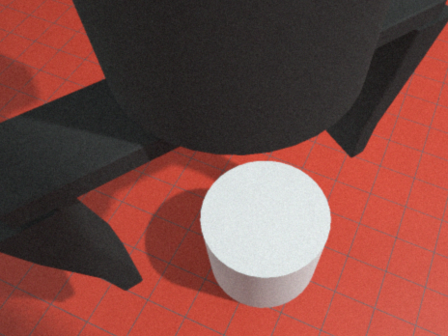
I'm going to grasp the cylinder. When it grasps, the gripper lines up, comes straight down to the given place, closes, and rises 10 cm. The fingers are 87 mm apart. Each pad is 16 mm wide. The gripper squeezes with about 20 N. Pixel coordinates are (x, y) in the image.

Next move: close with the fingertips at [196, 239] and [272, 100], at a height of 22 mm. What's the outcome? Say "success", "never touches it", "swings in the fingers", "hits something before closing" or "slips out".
hits something before closing
